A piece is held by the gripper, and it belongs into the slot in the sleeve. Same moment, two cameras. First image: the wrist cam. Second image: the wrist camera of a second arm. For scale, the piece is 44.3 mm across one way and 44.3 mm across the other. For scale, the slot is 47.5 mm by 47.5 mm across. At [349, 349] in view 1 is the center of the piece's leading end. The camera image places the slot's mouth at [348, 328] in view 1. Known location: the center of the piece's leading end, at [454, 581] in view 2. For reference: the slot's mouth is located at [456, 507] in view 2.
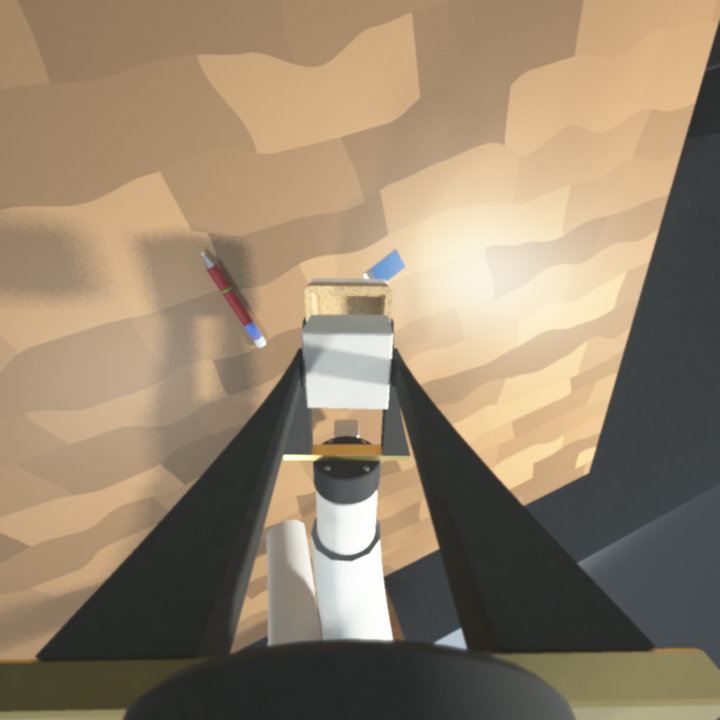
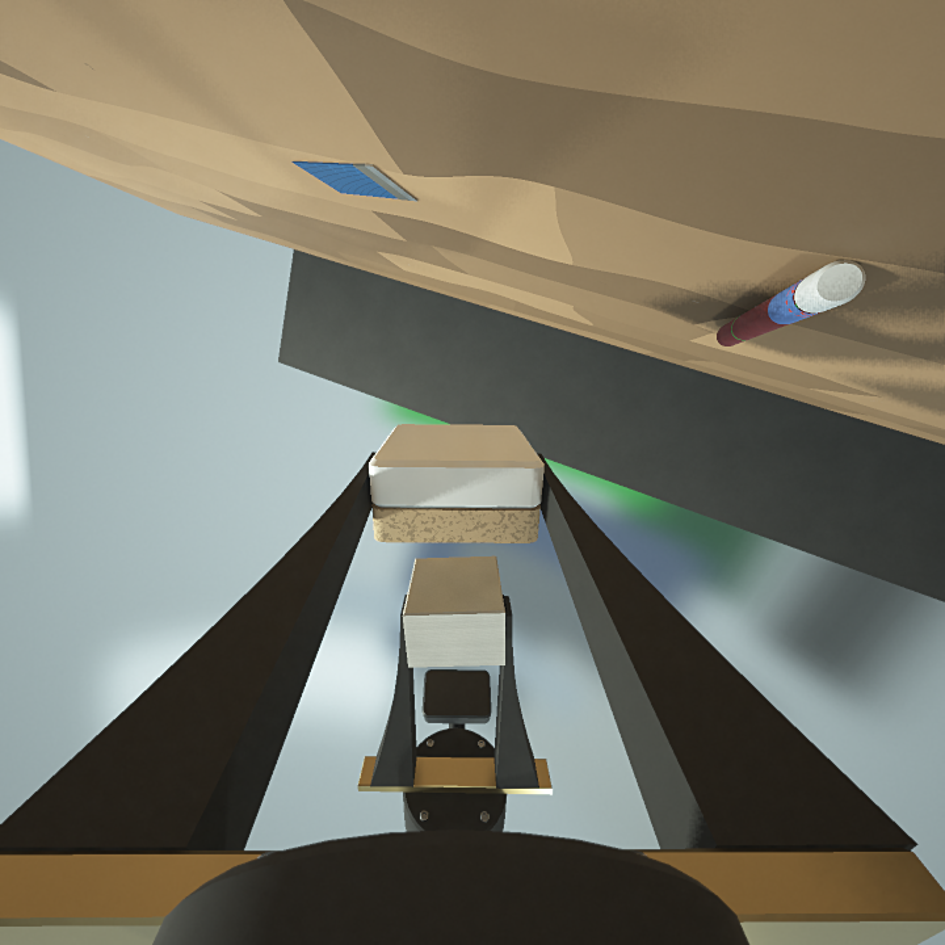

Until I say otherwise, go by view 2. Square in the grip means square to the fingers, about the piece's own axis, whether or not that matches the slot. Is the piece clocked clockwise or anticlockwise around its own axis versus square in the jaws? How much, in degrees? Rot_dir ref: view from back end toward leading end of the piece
0 deg
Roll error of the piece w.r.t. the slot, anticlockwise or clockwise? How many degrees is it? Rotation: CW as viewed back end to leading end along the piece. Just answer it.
Anticlockwise, 1 deg
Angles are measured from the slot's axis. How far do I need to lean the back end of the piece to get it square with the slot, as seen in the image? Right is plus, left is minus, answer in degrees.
-3°
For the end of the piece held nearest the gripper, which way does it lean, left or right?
right
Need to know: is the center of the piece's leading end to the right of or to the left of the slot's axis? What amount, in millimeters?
Left, 0.5 mm
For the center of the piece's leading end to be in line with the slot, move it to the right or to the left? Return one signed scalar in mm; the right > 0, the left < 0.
0.5
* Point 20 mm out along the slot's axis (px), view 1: [348, 338]
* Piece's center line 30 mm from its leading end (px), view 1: [347, 373]
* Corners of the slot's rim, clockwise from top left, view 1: [315, 296], [382, 297], [378, 357], [317, 356]
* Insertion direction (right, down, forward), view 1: [-0.01, -0.44, 0.90]
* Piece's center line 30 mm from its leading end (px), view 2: [457, 630]
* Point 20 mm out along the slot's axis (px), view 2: [456, 546]
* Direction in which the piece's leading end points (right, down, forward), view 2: [-0.04, -0.94, -0.33]
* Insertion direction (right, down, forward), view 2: [0.01, -0.94, -0.33]
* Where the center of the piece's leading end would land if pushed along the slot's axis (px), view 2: [455, 505]
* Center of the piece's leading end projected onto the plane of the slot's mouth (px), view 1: [349, 326]
